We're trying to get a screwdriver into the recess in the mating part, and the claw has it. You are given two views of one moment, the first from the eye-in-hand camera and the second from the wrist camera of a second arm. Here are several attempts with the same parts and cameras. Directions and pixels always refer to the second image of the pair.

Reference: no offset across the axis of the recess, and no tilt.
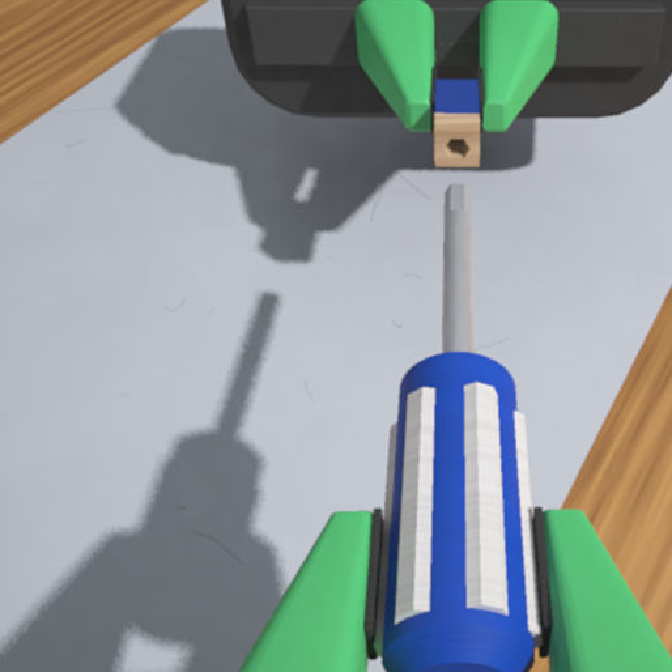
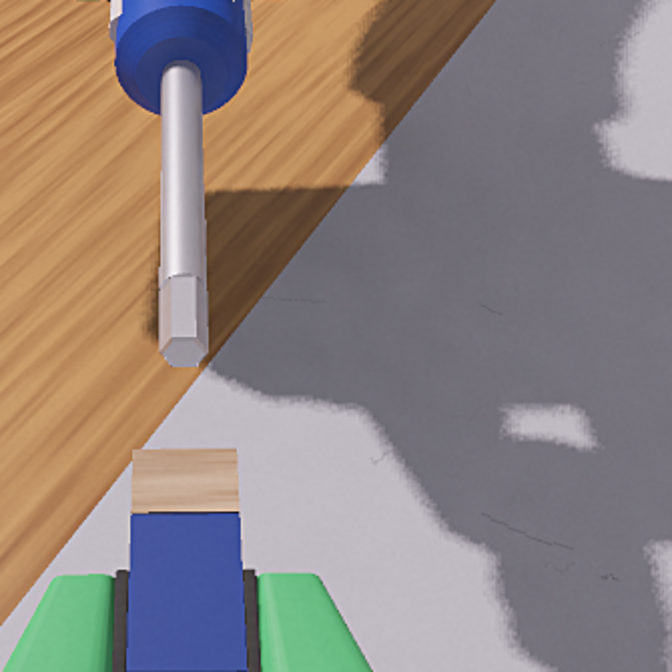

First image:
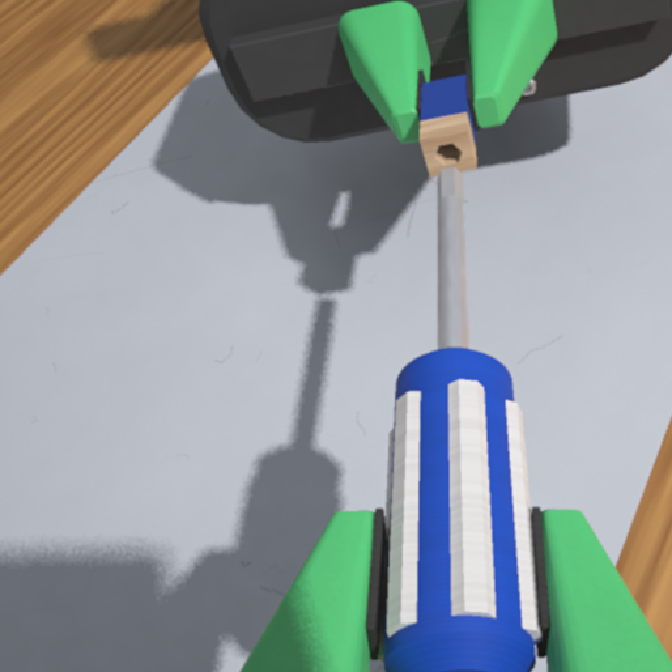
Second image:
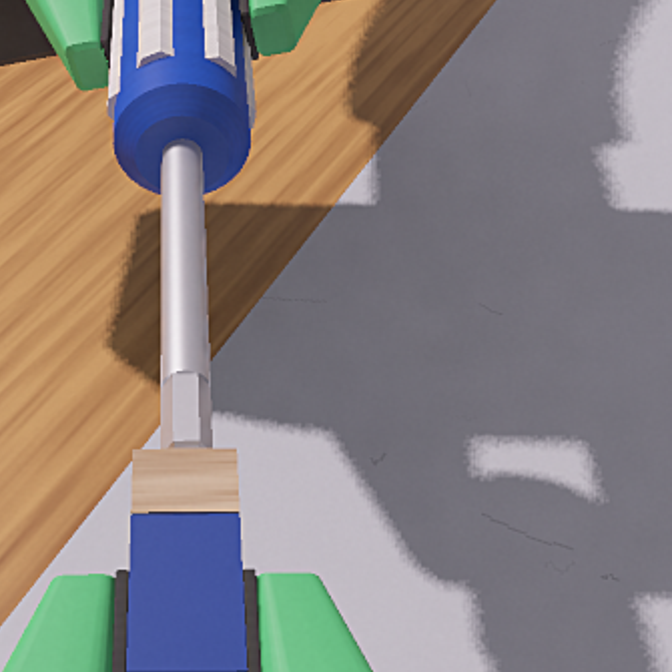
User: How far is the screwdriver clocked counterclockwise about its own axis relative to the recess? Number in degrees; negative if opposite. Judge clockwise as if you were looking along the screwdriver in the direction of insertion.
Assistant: -1

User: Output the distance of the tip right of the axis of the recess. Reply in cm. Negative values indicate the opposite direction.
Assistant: 0.02

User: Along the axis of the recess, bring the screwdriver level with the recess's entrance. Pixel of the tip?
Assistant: (187, 492)

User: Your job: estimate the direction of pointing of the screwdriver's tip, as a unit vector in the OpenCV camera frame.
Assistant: [0.01, 0.66, -0.75]

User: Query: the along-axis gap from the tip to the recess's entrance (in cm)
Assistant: 0.44
